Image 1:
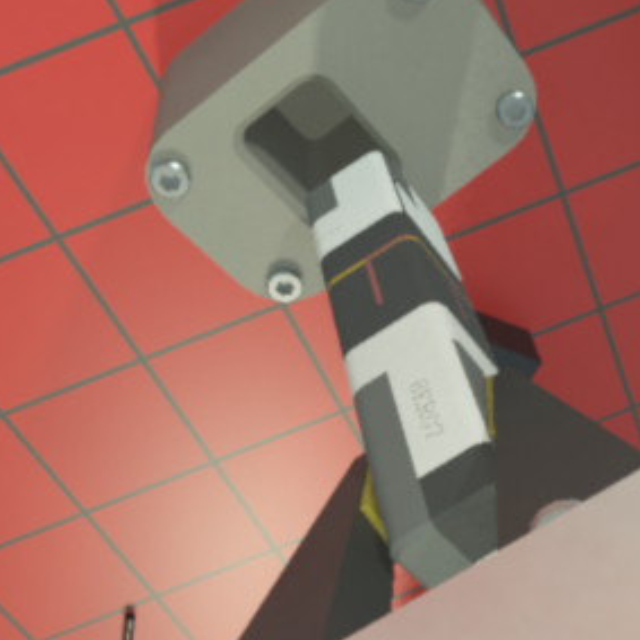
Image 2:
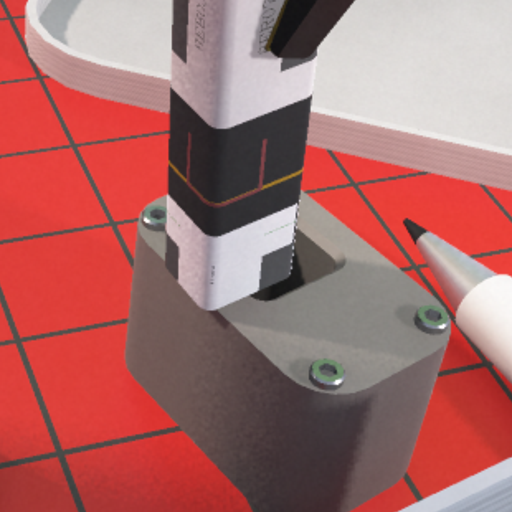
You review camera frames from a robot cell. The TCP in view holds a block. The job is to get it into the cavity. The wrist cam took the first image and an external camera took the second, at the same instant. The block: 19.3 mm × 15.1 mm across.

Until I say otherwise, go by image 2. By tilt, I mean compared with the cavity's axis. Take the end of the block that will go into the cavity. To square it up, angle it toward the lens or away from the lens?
Toward the lens
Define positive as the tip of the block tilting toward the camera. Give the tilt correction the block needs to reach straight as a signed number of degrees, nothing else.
4
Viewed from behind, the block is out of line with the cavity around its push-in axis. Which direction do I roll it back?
Counterclockwise
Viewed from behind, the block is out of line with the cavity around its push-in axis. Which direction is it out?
Clockwise
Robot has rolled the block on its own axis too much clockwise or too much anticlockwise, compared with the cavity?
clockwise
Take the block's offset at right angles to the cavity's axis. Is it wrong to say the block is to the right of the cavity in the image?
Yes
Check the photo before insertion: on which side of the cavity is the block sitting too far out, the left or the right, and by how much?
The left, 8.0 mm
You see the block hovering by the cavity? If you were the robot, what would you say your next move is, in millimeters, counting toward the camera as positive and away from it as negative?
-9.0 mm
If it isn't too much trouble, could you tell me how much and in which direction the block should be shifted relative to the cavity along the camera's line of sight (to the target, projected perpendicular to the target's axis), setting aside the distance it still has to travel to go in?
9.0 mm away from the camera
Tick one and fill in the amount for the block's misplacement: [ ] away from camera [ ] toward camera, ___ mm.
Toward camera, 9.0 mm
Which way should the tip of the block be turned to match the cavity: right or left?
Left
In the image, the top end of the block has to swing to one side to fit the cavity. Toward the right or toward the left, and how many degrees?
Toward the right, 3°
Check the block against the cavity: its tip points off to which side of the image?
Right
